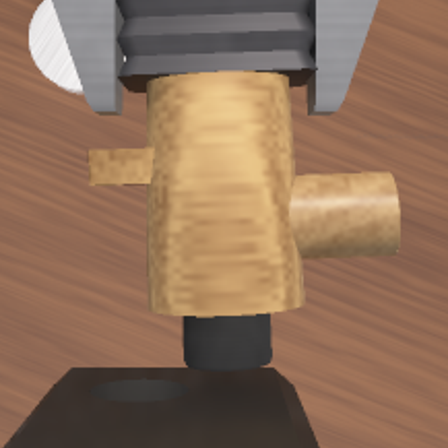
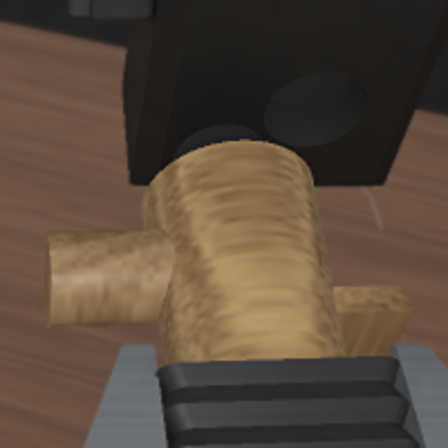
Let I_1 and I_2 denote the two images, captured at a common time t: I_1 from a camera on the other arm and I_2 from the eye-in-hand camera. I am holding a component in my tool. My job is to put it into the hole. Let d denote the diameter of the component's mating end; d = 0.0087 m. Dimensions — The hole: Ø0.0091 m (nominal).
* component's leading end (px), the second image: (218, 156)
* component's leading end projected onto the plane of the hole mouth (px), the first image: (228, 380)
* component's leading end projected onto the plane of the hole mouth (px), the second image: (216, 142)
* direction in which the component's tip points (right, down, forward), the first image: [0.04, 0.99, -0.14]
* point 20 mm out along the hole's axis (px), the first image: (142, 172)
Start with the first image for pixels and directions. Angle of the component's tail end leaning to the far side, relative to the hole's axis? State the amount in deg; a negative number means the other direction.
0
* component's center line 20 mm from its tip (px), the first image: (220, 156)
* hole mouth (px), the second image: (315, 110)
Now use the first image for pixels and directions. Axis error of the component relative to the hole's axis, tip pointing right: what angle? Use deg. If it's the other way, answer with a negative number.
2
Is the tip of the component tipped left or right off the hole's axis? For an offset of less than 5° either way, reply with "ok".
ok
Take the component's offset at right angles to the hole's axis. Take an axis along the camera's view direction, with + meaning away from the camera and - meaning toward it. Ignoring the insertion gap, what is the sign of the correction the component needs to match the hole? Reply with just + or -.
-
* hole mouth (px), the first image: (139, 389)
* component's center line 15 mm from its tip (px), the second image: (240, 285)
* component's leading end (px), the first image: (228, 362)
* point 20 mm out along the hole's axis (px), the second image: (347, 286)
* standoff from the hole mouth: 2 mm
